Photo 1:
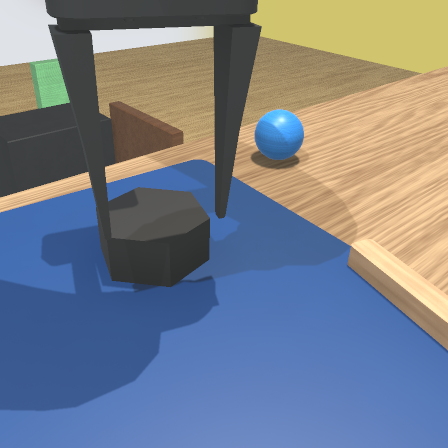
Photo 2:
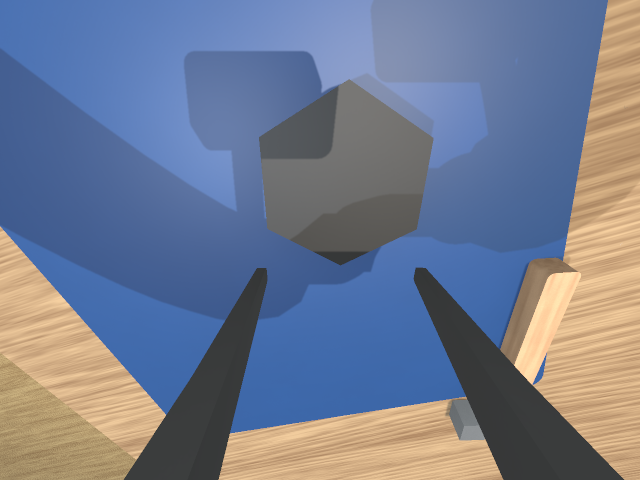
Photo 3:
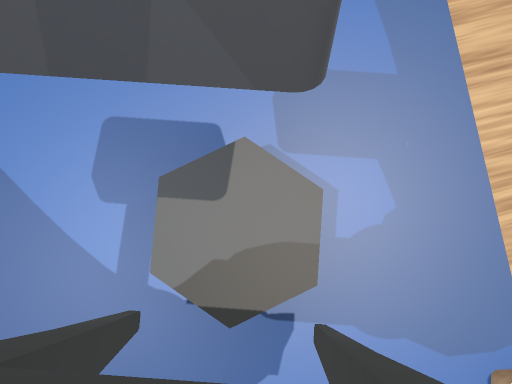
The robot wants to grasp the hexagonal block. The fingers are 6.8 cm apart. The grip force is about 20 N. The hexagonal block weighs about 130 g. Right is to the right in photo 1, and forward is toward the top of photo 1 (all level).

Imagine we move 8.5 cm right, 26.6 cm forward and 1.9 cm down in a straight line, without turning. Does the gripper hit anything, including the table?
Yes.
